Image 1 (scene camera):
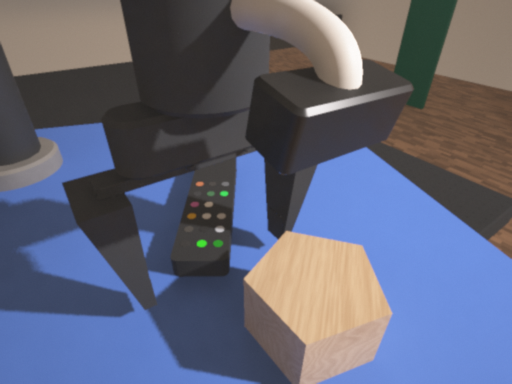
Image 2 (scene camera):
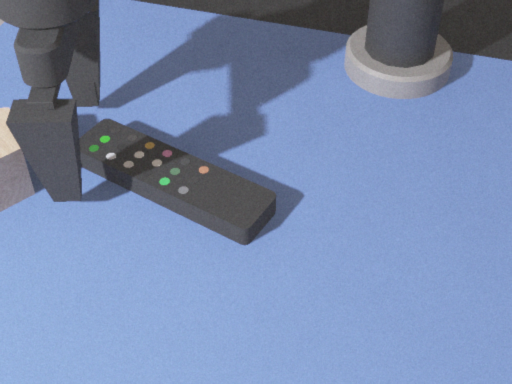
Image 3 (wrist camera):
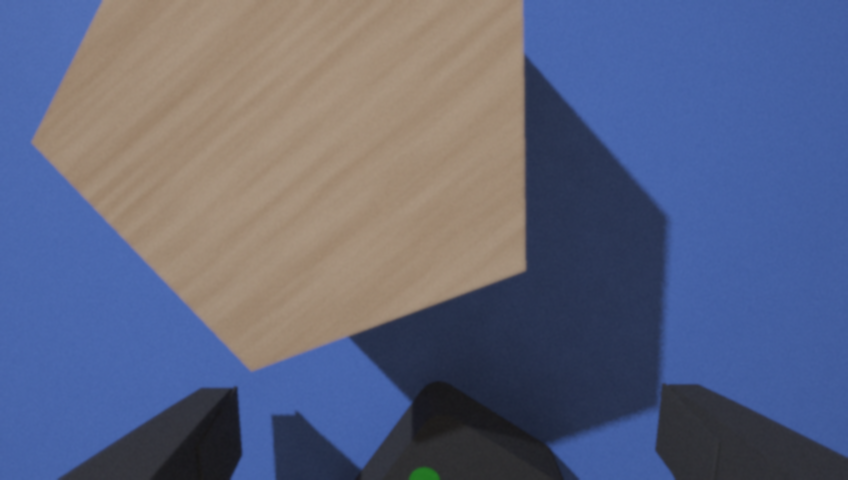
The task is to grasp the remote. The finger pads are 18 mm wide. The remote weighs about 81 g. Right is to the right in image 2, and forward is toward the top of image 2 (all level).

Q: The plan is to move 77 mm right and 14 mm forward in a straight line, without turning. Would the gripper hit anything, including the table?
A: Yes
